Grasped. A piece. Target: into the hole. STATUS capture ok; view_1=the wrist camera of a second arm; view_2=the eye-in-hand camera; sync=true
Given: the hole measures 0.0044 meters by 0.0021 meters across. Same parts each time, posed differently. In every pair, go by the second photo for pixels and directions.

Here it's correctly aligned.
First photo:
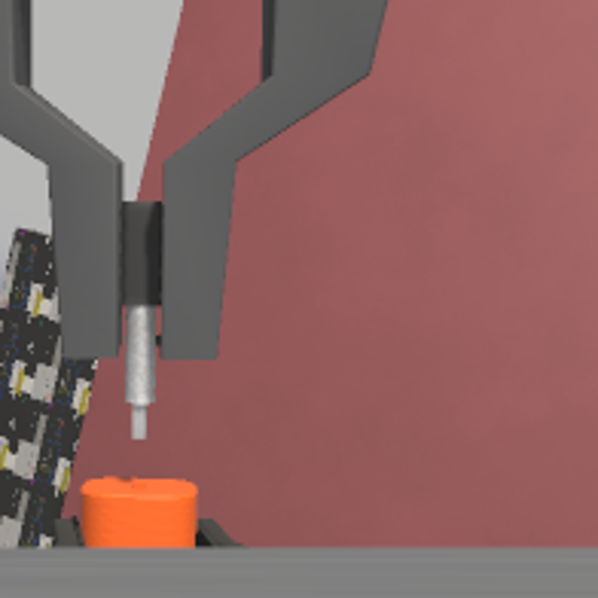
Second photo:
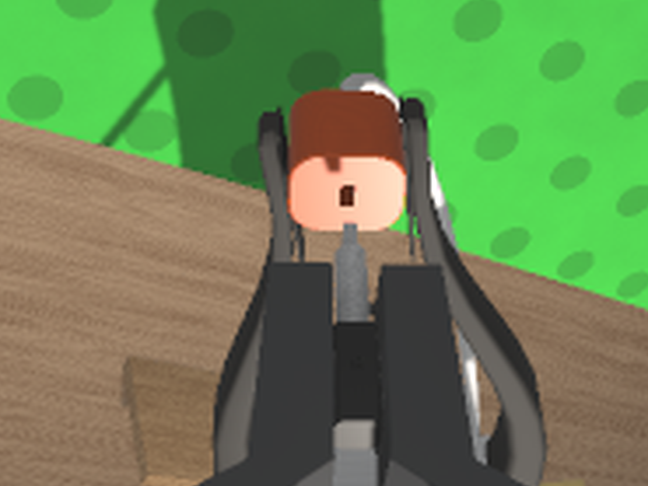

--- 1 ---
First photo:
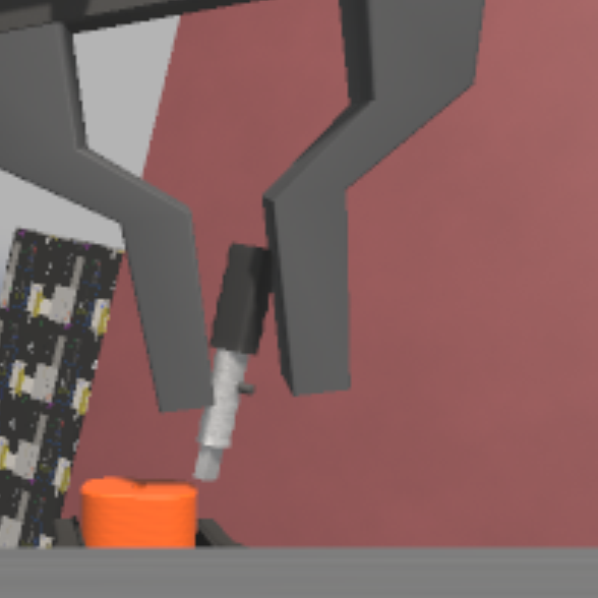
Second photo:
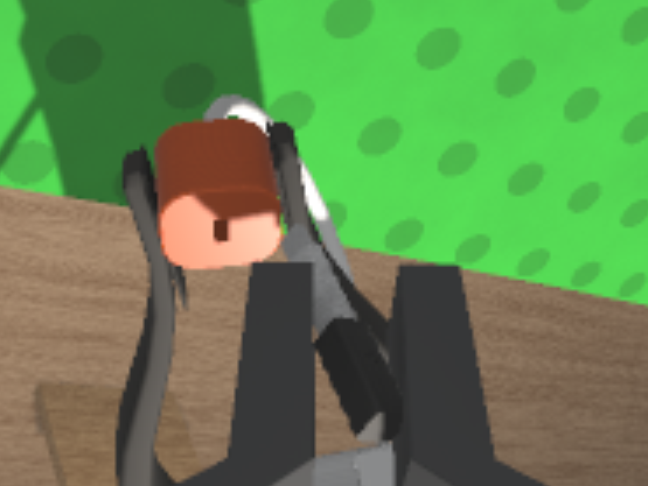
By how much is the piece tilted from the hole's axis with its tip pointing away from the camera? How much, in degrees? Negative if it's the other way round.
-1
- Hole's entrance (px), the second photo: (221, 231)
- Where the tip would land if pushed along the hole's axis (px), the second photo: (291, 227)
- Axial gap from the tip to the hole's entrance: 0.0016 m

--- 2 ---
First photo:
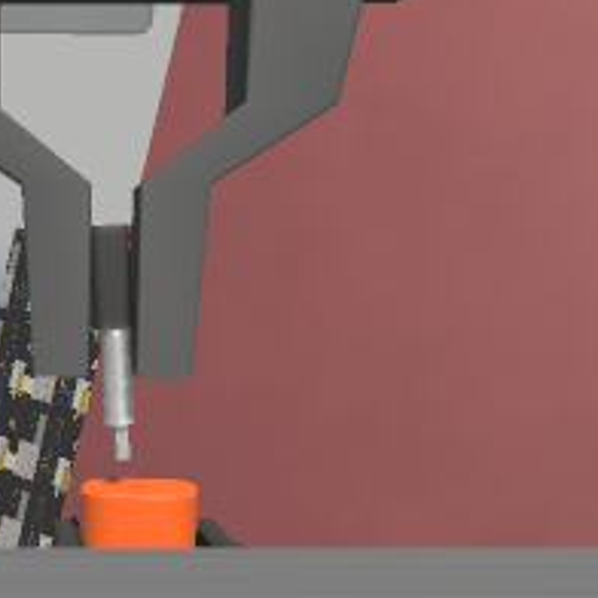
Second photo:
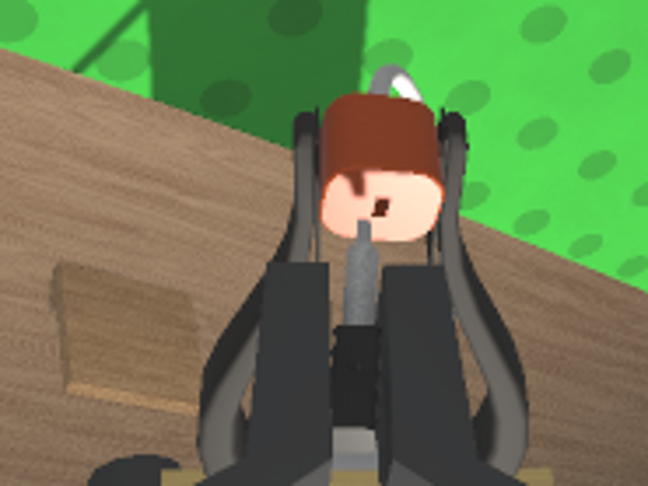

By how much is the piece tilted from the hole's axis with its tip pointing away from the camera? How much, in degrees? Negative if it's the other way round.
2
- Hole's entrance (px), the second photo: (381, 207)
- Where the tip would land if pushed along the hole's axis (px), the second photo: (363, 205)
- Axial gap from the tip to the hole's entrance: 0.0044 m

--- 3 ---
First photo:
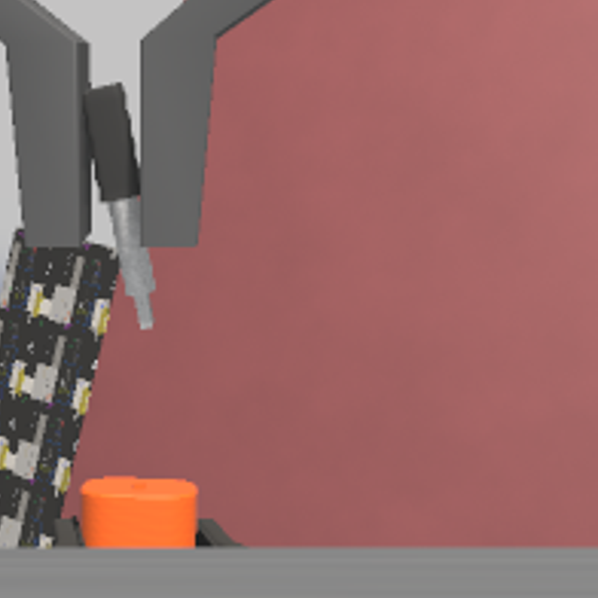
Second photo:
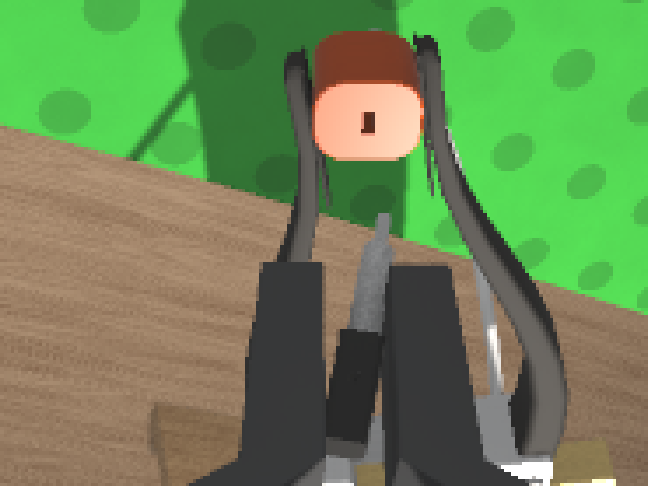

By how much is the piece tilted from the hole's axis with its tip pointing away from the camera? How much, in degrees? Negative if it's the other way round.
-13
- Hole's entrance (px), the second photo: (368, 123)
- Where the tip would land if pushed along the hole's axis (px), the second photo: (374, 121)
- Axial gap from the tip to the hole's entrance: 0.0250 m

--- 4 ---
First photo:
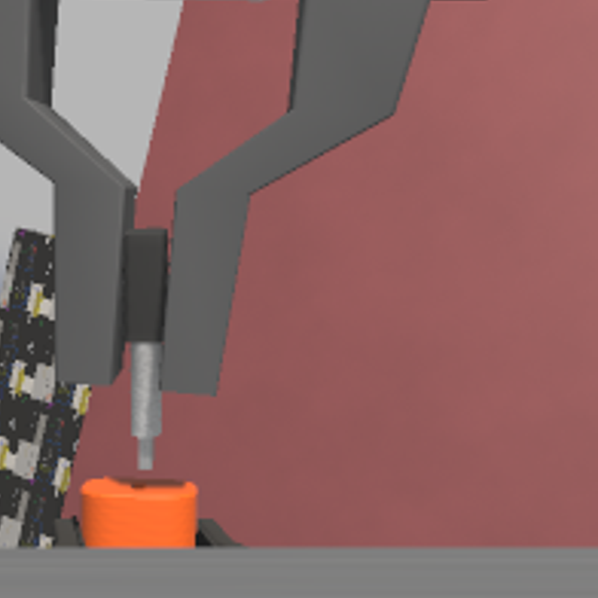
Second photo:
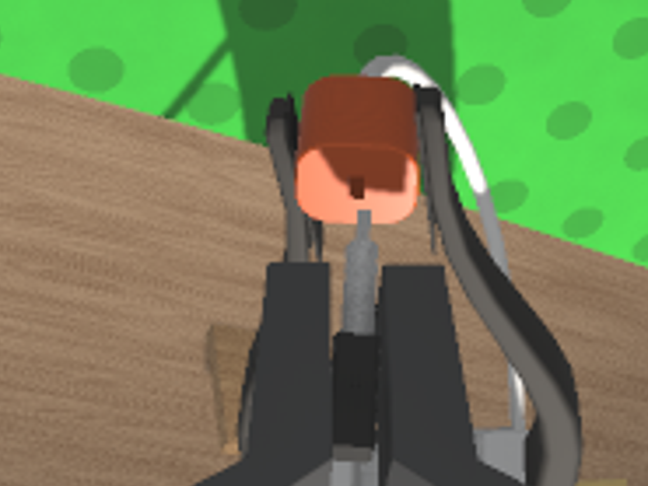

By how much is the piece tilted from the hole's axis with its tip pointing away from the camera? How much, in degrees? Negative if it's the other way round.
-12
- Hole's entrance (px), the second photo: (356, 187)
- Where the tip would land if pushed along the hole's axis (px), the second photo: (364, 199)
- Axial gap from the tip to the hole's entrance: 0.0038 m

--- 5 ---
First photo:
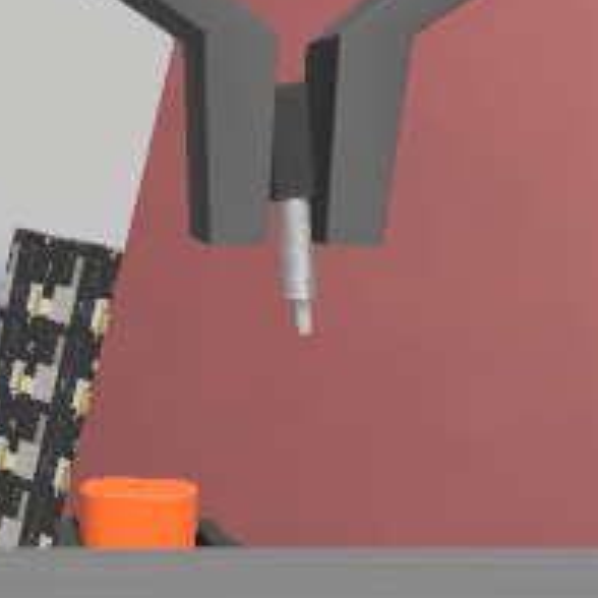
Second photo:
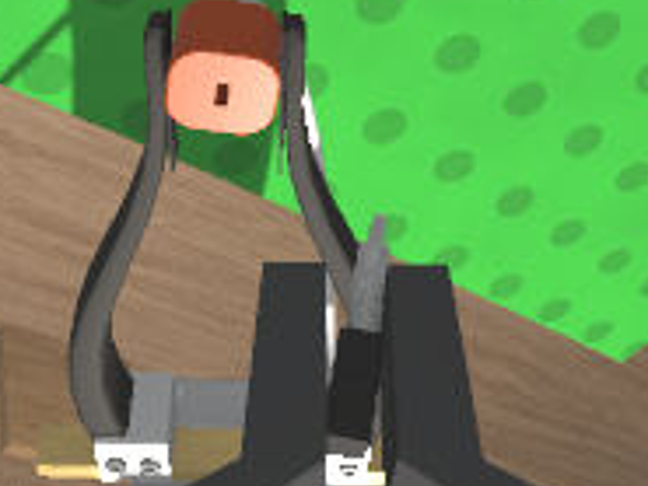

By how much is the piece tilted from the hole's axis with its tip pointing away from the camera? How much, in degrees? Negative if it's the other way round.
-9
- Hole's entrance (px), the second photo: (222, 95)
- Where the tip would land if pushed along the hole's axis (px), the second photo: (370, 119)
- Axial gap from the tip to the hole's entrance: 0.0243 m
